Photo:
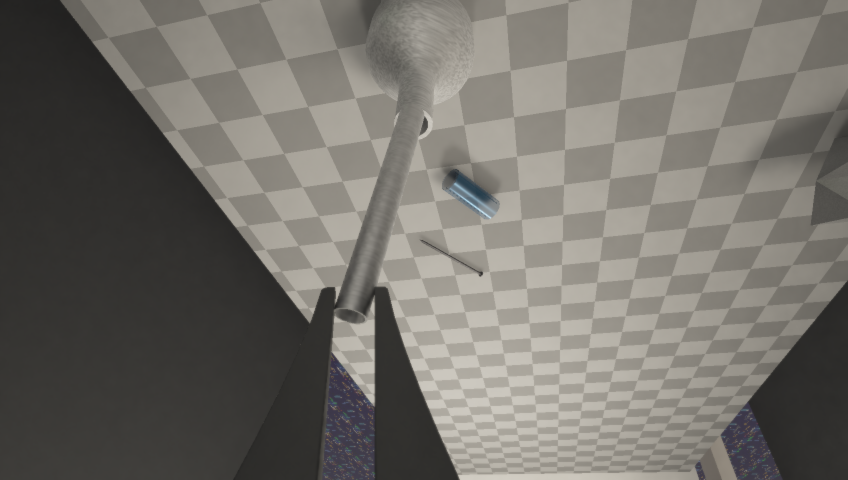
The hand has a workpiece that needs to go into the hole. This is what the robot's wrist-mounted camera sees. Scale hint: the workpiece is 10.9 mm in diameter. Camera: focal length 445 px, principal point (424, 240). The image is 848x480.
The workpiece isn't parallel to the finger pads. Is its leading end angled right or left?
Right
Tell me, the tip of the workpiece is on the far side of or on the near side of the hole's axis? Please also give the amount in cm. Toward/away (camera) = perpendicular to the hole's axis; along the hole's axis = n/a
0.97 cm to the near side
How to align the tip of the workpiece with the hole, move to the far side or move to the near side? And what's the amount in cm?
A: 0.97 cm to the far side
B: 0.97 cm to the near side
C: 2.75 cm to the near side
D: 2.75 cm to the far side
A
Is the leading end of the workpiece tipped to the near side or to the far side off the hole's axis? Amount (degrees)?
6° to the near side
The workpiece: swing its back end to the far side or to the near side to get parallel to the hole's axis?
Near side
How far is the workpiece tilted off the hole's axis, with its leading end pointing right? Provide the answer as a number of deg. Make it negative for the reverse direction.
8
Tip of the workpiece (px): (412, 113)
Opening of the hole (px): (413, 124)
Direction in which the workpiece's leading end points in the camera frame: [0.18, -0.80, 0.57]
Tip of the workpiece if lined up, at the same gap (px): (412, 132)
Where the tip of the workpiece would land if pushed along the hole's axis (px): (413, 105)
